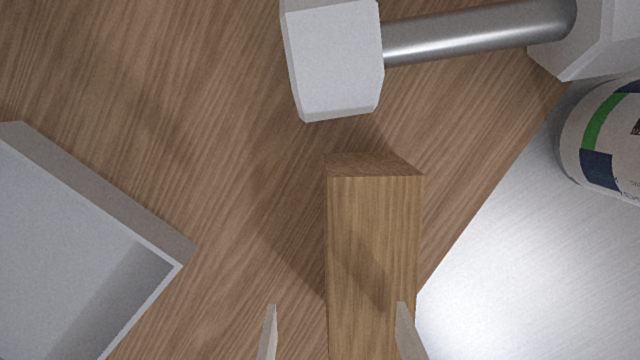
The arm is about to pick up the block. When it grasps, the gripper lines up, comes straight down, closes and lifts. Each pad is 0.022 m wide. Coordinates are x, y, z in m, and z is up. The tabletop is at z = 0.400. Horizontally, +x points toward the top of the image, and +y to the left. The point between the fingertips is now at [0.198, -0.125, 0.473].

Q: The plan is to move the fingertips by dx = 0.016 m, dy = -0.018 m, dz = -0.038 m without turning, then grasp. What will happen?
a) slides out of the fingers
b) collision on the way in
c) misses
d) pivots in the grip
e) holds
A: e

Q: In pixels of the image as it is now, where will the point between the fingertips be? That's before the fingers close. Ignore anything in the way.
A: [361, 256]

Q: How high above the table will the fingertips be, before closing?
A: 0.035 m
